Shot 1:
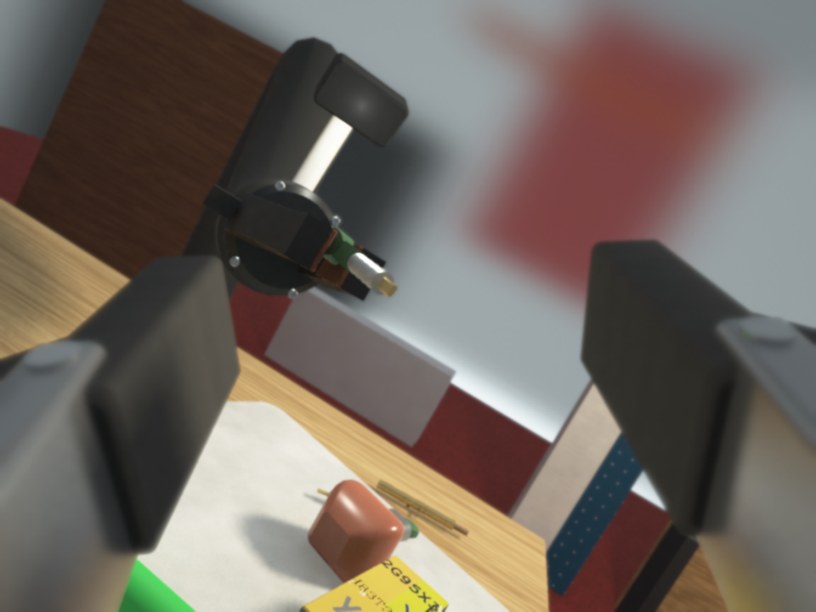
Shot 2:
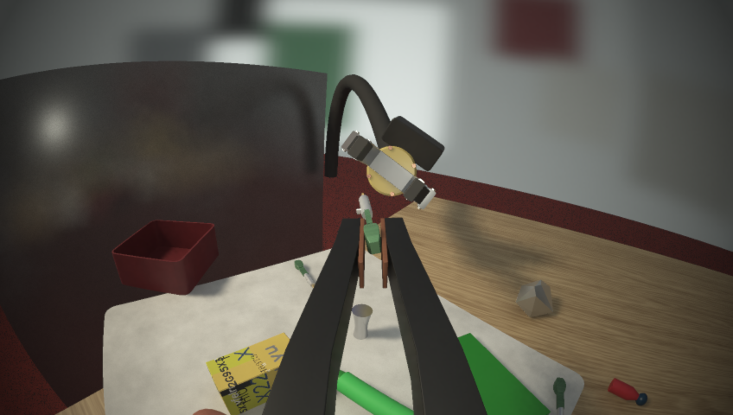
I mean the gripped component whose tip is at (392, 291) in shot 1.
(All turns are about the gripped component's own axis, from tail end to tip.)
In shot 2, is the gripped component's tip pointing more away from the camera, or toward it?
Away
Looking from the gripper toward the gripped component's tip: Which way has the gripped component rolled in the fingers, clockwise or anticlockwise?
Anticlockwise
